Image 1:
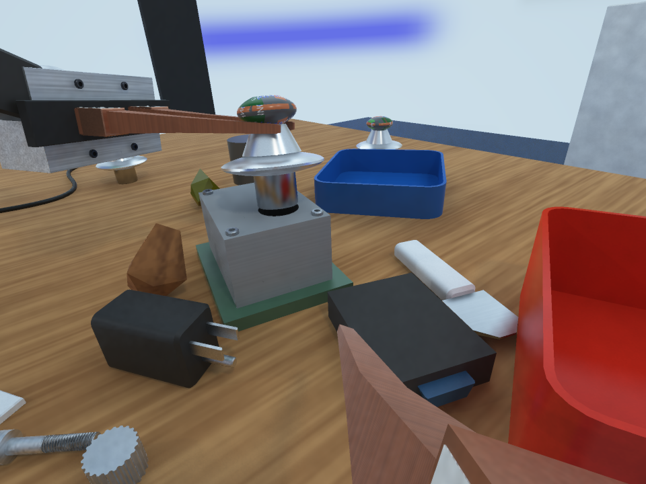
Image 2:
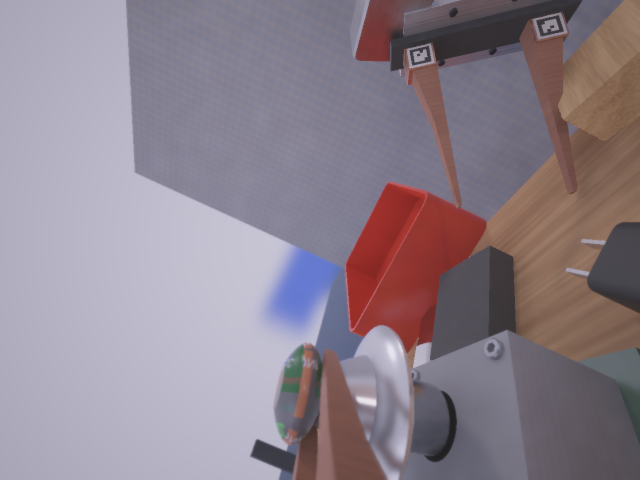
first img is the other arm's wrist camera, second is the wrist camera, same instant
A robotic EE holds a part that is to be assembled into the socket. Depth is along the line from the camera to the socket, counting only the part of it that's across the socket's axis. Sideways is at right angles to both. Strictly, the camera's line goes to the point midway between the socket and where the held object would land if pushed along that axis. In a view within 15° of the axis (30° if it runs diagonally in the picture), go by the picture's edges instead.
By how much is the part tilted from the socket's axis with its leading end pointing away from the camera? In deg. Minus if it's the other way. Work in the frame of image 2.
1

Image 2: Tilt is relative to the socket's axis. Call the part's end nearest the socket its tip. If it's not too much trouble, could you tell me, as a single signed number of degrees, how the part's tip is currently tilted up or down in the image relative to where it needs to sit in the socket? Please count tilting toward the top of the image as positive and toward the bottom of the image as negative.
+10°

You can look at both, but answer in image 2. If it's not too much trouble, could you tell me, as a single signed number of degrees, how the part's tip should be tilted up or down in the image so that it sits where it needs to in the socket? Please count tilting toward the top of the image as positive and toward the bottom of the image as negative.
-10°
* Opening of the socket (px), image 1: (278, 208)
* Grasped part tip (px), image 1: (278, 205)
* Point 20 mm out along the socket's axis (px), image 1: (275, 175)
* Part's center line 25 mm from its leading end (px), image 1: (273, 161)
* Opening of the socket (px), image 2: (435, 423)
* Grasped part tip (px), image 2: (430, 417)
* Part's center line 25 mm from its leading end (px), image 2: (369, 404)
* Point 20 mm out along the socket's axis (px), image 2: (388, 403)
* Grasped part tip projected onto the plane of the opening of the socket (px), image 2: (436, 420)
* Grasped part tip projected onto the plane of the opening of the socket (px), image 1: (278, 208)

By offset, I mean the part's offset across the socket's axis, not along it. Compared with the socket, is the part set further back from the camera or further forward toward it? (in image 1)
Further forward

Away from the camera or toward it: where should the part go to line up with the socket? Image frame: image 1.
Away from it

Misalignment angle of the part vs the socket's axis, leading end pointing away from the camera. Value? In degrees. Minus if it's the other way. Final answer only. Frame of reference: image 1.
-10

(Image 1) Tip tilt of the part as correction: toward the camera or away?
As correction, the tip should be tilted 10° away from the camera.
